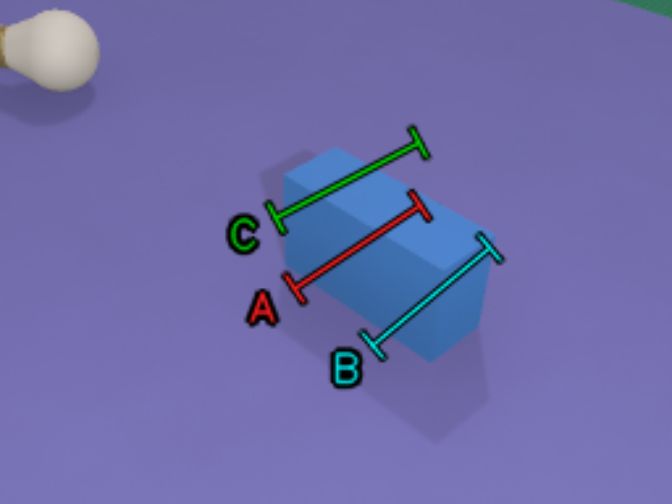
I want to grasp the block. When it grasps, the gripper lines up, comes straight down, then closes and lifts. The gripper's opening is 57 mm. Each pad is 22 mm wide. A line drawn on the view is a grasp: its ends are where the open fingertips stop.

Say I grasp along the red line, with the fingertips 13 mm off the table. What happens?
It's held firmly, and lifts cleanly.
